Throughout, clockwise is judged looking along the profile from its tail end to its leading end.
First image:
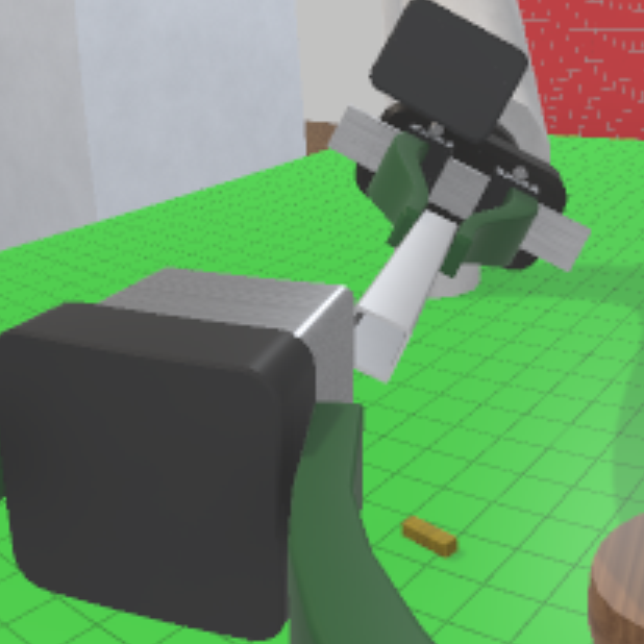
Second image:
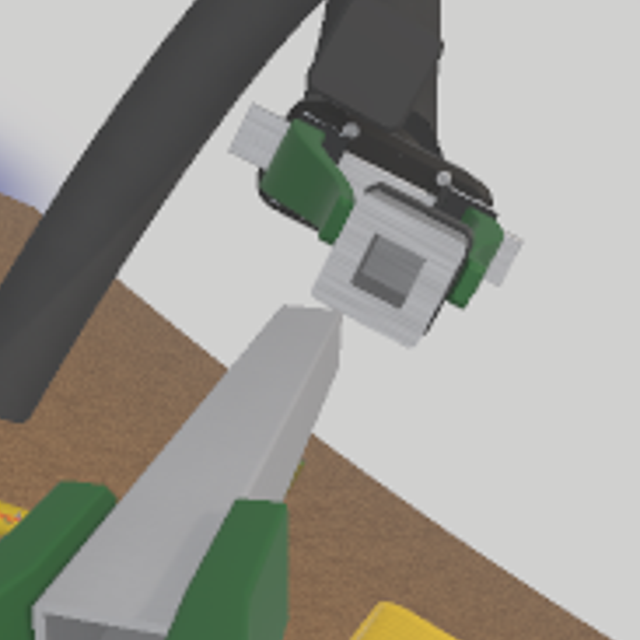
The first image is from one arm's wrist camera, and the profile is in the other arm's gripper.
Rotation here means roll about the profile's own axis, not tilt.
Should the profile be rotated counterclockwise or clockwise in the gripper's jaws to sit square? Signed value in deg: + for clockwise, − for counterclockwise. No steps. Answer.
-3
